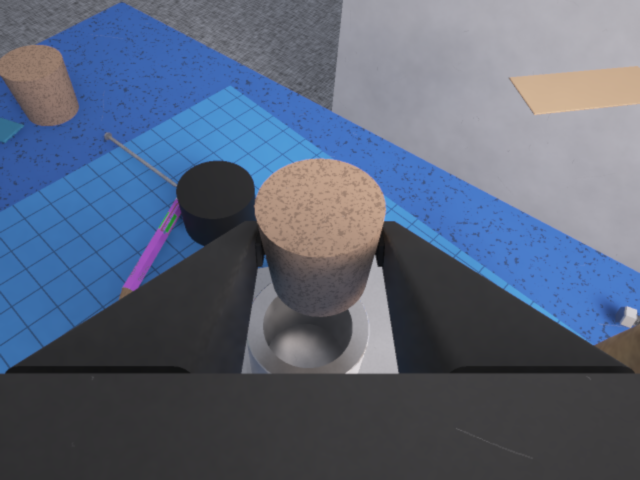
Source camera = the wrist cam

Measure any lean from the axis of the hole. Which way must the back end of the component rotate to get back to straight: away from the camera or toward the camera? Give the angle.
Toward the camera, 2°
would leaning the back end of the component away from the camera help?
no
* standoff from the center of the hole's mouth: 31.1 mm
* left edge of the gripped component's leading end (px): (272, 270)
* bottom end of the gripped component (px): (319, 274)
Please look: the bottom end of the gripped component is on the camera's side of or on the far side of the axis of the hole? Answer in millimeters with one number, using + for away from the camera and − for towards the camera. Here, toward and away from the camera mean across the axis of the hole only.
+3.2
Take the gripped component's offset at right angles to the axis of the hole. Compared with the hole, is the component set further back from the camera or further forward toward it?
Further back
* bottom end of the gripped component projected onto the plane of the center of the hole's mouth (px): (314, 317)
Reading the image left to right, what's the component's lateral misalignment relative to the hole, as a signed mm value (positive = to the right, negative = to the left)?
+2.1 mm
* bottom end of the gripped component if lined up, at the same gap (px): (312, 282)
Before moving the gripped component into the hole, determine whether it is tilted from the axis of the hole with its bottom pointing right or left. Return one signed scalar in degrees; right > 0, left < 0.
+3
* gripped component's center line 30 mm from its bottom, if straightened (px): (326, 216)
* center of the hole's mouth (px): (308, 324)
